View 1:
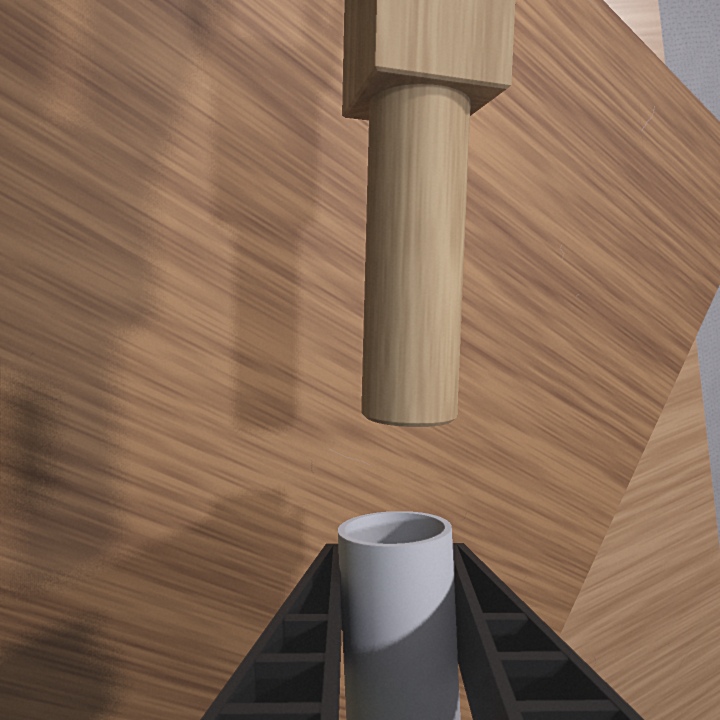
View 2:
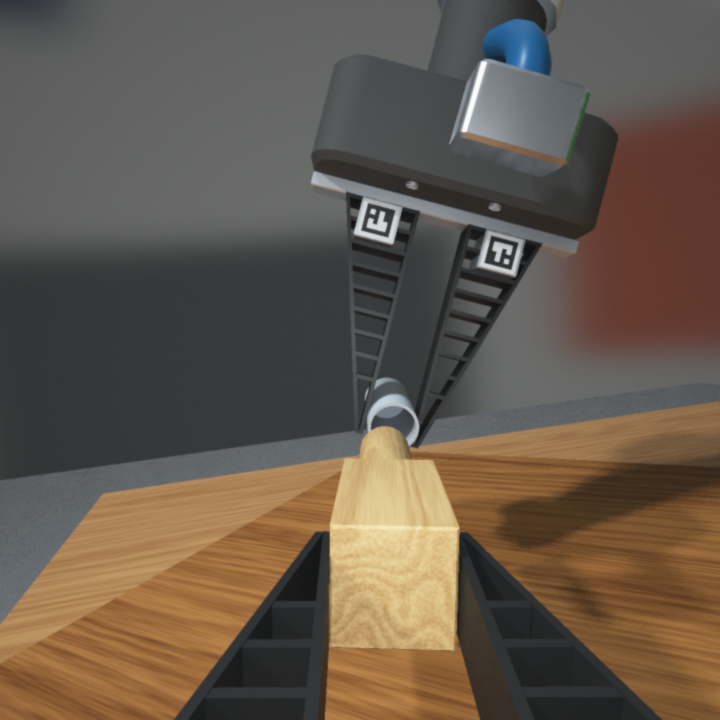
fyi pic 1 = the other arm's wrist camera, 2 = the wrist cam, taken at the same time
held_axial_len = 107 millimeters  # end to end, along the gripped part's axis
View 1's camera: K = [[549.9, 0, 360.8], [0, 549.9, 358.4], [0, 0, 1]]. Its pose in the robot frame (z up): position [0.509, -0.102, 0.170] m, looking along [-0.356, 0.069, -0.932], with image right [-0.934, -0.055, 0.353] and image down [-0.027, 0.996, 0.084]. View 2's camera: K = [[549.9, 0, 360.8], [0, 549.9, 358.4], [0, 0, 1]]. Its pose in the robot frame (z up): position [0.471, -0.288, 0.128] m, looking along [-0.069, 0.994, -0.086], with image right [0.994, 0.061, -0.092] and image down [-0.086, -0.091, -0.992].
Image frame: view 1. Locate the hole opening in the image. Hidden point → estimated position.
(394, 527)
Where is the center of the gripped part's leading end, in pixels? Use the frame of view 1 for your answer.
(408, 417)
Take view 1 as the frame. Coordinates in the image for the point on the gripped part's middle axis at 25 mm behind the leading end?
(413, 287)
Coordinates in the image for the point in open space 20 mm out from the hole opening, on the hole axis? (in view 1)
(389, 419)
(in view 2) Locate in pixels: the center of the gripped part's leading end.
(384, 450)
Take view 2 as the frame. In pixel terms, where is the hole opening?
(393, 427)
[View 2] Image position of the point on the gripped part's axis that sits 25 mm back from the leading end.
(385, 468)
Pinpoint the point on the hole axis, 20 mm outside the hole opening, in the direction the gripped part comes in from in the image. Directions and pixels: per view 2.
(397, 444)
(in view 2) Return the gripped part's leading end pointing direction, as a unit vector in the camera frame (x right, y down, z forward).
[0.03, -0.08, 1.00]
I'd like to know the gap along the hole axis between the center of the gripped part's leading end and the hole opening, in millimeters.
19.8 mm
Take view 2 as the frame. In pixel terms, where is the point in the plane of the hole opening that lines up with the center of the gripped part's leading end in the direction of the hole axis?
(381, 433)
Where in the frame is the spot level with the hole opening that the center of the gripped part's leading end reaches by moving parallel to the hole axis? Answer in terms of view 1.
(413, 520)
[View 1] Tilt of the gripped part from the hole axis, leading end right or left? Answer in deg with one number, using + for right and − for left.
-4
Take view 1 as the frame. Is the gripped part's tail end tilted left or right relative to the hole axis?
right
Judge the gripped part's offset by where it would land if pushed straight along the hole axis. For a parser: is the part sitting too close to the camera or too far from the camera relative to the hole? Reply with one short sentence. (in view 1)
It is too far from the camera.
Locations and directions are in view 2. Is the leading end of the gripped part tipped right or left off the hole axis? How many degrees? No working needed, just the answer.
right, 1 deg
